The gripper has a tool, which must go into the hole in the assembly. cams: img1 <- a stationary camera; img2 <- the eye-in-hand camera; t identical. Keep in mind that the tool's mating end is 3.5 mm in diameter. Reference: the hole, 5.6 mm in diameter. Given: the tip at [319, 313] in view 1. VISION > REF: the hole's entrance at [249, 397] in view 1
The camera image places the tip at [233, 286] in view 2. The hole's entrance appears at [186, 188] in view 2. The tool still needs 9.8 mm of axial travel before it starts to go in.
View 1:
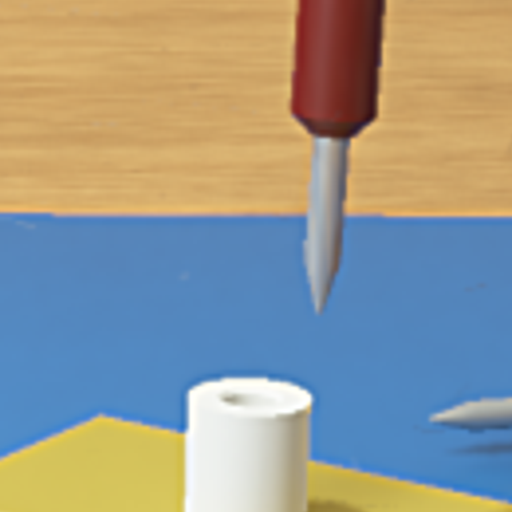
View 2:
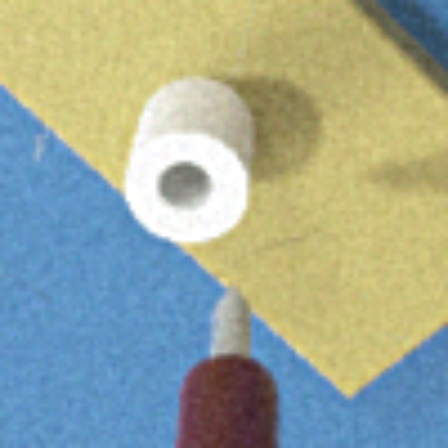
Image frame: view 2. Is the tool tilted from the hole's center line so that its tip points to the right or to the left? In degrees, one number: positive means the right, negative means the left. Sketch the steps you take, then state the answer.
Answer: Tip at [233, 286]
20 mm back along its center line: [229, 399]
If it were straight, that would be at [218, 407]
The difference has a component of 9.0 px to the right
At about 11.85 px/mm, that's 9.0 / 11.85 = 0.8 mm
Its rear end leans asin(0.8 / 20) = 2° that way, so its tip points to the left
Final answer: -2

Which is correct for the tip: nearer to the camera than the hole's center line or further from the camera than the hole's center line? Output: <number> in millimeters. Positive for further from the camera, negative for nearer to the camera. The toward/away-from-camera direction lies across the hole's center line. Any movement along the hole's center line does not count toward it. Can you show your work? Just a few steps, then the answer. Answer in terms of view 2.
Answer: View 2: tip at [233, 286], hole at [186, 188]
View 1: tip at [319, 313], hole at [249, 397]
Let g be the gap along the axis, d the offset away from view 2's camera, and s the offset to the right in view 2
s ≈ 5.9 mm
In view 2 it looks 8.3 mm out along the axis: 0.47 g + 0.88 d - 0.03 s = 8.3
In view 1 it looks 8.3 mm out along the axis: 0.96 g - 0.29 d + 0.03 s = 8.3
Solving: g = 9.8 mm, d = 4.4 mm
Final answer: 4.4

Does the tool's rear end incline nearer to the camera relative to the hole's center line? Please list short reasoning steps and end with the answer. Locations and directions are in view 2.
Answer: If it were straight, the tool would be seen about 31° from end-on
It's seen about 28° from end-on
Its rear end leans 31 - 28 = 3° nearer to the camera, so its tip points further from the camera
Final answer: yes

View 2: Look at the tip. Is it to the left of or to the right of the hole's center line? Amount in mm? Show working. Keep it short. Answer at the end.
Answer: Tip at [233, 286], hole at [186, 188]
Gap along the axis ≈ 9.8 mm
Pushed straight in, it lands at [239, 236]
Its miss has a component of 59.9 px to the right
Scale that way ≈ 10.12 px/mm
Offset = 59.9 / 10.12 = 5.9 mm
Final answer: right, 5.9 mm

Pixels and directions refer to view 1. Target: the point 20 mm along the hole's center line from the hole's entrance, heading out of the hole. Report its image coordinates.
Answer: [256, 200]

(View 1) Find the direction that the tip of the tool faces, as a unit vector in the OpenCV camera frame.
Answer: [-0.08, 0.98, 0.18]

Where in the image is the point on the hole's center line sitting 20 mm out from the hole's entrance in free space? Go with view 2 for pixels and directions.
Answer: [167, 292]

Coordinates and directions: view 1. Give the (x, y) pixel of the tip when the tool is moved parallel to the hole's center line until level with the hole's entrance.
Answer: [315, 410]

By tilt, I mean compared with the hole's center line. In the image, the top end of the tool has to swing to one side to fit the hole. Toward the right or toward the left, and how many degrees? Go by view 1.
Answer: Toward the left, 2°

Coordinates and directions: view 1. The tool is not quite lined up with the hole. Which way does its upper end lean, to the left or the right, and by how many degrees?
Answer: To the right, 2°

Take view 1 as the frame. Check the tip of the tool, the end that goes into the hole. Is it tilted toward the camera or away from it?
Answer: Toward the camera

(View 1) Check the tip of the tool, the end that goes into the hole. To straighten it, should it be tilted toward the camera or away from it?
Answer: Away from it
